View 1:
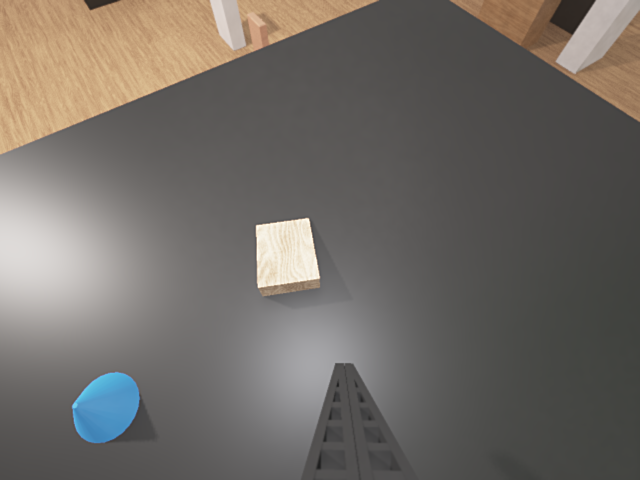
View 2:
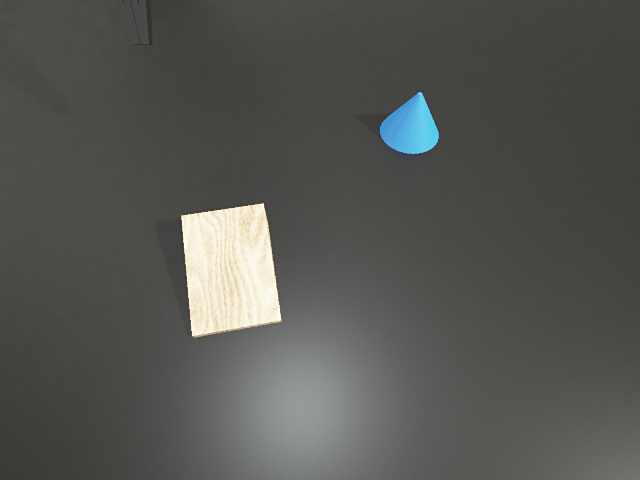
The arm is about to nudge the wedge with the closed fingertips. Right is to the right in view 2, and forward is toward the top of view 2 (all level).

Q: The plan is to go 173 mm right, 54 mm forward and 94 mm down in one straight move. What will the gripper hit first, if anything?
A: The table
